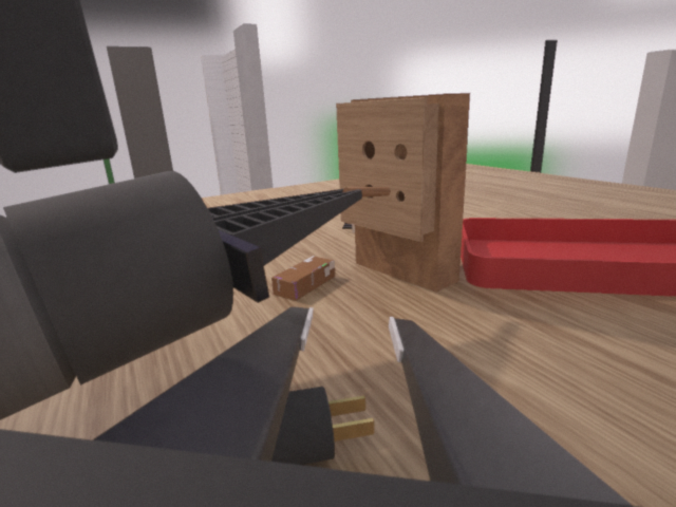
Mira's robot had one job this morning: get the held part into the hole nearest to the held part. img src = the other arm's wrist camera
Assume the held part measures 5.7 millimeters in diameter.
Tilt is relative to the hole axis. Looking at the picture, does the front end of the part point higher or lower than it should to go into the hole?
lower

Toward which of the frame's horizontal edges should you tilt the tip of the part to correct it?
Toward the top edge

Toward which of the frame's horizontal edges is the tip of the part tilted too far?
Toward the bottom edge

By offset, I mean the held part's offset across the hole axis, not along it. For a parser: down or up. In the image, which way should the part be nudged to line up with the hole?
down
